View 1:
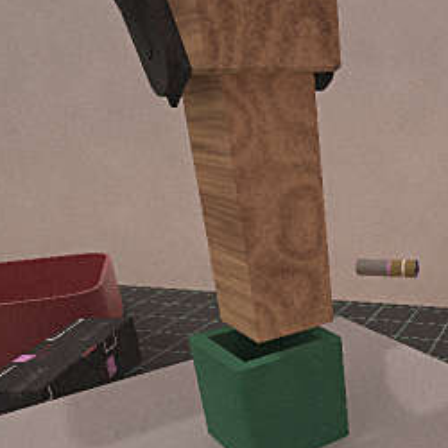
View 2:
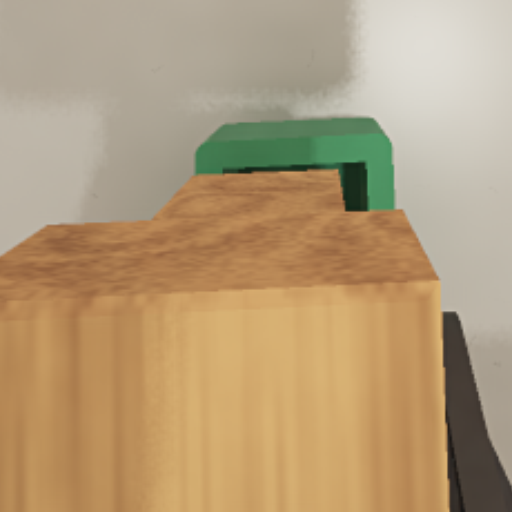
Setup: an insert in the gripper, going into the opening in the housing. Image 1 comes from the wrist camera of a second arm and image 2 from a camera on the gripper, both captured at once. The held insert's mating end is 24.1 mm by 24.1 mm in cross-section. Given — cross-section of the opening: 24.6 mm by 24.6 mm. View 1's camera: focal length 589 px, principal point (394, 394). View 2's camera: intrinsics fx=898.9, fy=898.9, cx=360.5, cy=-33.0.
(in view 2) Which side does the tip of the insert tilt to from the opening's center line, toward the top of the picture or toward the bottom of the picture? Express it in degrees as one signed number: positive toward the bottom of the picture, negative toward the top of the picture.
1
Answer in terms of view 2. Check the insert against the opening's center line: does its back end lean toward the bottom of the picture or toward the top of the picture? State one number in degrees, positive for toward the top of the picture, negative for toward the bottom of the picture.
1
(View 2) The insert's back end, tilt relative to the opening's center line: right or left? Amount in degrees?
0 deg
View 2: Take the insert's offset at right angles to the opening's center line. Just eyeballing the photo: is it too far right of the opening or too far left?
It's too far left.
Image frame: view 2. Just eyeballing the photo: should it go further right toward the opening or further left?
It should go further right.
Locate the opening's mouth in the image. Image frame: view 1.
(264, 337)
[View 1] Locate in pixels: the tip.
(276, 320)
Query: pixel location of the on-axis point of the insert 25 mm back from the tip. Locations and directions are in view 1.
(265, 234)
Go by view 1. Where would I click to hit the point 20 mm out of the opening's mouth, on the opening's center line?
(254, 270)
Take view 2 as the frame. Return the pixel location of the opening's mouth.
(297, 238)
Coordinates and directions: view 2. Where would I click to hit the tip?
(267, 246)
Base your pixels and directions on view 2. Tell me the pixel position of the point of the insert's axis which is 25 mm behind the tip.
(257, 287)
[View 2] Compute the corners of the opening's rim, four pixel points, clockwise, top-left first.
(222, 168), (366, 161), (372, 308), (226, 316)
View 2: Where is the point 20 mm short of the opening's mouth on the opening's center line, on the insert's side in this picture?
(294, 268)
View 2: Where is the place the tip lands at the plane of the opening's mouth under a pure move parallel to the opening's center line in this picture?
(268, 241)
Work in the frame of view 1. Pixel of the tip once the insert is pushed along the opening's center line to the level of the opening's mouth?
(278, 333)
